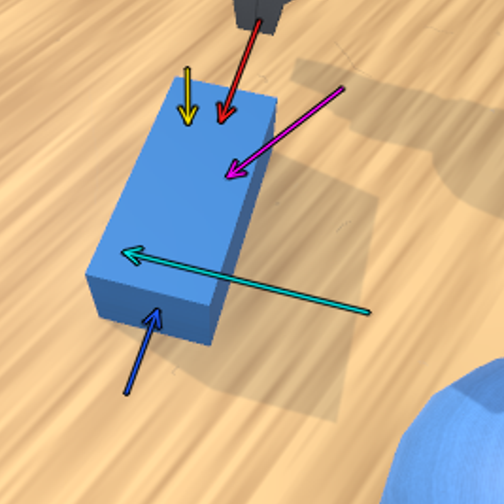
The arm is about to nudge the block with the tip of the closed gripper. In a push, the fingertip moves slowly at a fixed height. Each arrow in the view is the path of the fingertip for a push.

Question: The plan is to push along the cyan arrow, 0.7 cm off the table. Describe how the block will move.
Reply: It slides, and turns clockwise by about 60° (seen from above).
